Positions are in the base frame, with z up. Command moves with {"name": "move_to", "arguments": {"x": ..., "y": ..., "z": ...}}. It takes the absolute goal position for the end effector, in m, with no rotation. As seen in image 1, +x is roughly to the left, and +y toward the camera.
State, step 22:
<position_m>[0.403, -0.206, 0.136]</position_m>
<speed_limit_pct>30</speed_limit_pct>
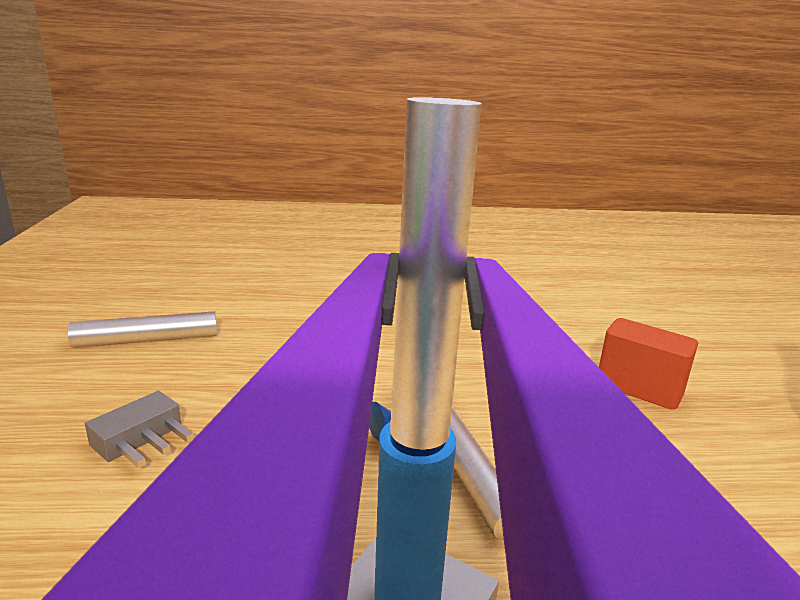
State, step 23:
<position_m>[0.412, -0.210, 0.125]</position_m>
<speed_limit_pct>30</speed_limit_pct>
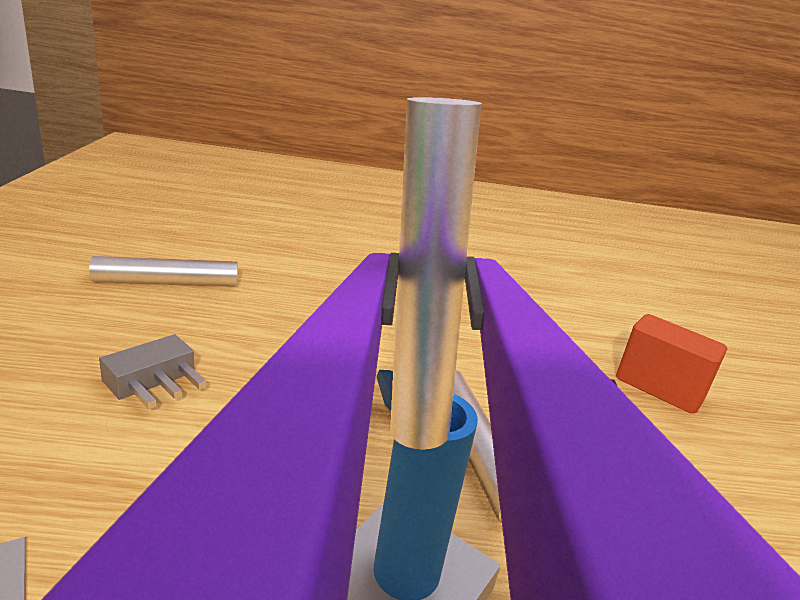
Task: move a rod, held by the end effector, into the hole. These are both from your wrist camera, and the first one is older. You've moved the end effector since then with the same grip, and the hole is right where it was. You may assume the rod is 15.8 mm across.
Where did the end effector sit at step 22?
[0.403, -0.206, 0.136]

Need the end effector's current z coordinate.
0.125 m

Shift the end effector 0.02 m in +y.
{"name": "move_to", "arguments": {"x": 0.412, "y": -0.190, "z": 0.125}}
